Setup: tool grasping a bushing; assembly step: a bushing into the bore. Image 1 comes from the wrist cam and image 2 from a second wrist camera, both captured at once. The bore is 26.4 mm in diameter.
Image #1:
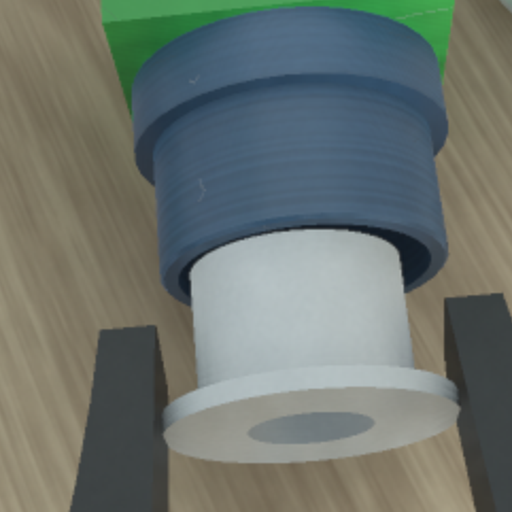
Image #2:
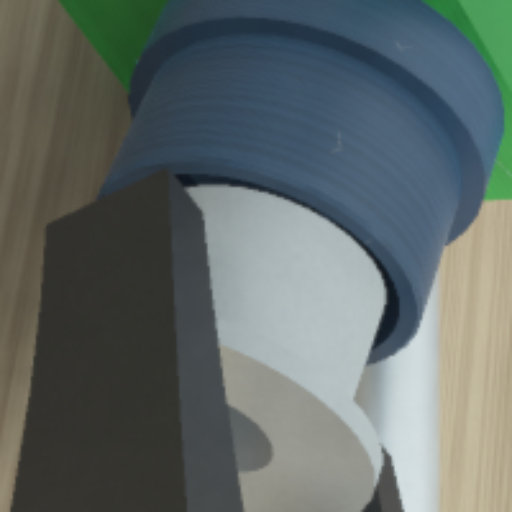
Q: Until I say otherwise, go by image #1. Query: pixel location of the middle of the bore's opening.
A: (304, 273)
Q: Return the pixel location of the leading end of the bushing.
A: (294, 269)
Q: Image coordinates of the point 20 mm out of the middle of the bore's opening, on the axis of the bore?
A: (324, 466)
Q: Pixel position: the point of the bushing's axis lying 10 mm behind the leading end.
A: (304, 363)
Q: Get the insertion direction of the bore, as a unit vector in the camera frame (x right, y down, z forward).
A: [-0.07, -0.89, 0.45]
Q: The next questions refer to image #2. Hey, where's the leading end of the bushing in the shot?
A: (263, 265)
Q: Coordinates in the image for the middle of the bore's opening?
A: (251, 272)
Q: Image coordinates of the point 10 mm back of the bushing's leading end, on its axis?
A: (225, 362)
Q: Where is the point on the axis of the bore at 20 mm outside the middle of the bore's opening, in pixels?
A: (172, 470)
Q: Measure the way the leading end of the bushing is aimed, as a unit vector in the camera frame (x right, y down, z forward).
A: [0.37, -0.73, 0.58]
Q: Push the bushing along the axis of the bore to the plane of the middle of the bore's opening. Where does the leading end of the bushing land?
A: (264, 264)
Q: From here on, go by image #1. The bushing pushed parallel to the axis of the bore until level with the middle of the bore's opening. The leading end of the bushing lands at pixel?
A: (294, 267)
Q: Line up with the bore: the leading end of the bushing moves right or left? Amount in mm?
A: 1.0 mm right
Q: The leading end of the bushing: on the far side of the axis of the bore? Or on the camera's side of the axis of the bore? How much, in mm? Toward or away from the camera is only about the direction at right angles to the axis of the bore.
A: 1.9 mm to the camera's side
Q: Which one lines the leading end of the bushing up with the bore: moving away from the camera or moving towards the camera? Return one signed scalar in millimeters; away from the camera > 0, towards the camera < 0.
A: +1.9
